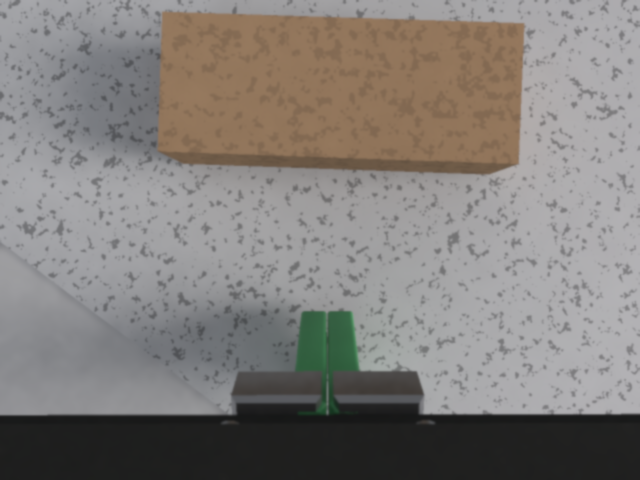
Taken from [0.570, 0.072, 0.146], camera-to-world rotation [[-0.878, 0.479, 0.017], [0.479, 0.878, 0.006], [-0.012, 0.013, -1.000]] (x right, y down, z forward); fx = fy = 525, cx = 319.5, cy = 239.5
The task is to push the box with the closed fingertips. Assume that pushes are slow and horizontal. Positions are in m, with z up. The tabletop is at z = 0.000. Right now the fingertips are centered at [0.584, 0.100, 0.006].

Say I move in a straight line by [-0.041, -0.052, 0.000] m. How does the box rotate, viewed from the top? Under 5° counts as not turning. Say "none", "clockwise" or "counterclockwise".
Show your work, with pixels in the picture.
The push goes from [327, 348] to [368, 103].
In the picture, it goes mostly up.
The center of mass is at [338, 99]. Projected to the push's height, it's at [338, 104].
The push's line passes right of the center of mass.
Pushing up, right of the center of mass, turns it counterclockwise.
Answer: counterclockwise
